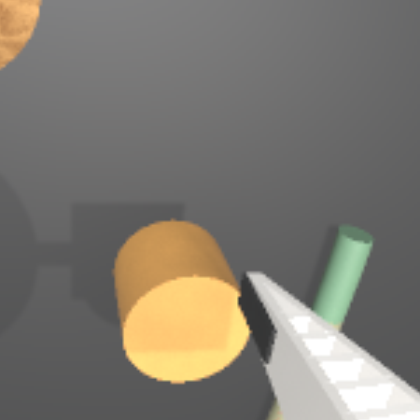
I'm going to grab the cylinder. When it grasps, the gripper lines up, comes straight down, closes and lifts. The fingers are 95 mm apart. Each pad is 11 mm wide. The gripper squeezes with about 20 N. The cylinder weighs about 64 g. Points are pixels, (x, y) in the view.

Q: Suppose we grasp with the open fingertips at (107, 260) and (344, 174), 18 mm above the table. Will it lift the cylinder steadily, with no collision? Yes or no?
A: No
